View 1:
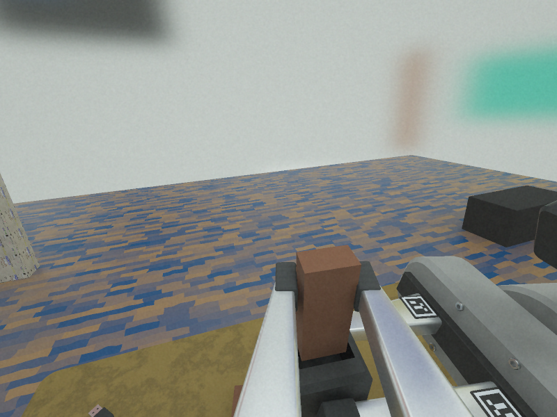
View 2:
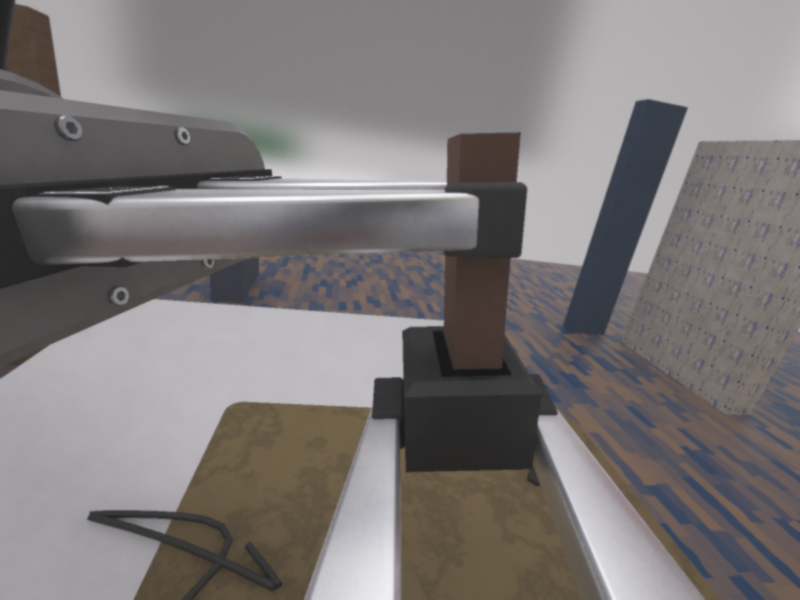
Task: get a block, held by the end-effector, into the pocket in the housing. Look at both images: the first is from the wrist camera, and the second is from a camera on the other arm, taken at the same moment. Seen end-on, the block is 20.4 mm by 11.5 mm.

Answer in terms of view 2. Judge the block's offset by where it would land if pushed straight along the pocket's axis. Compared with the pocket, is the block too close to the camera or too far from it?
Too far

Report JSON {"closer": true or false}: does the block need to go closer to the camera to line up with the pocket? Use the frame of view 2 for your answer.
{"closer": true}

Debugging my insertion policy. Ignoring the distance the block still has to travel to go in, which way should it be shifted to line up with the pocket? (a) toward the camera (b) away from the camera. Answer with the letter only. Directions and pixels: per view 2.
a

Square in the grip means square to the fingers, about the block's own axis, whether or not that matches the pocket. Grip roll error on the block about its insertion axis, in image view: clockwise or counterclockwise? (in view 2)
counterclockwise

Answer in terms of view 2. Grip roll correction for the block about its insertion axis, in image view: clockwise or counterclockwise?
clockwise
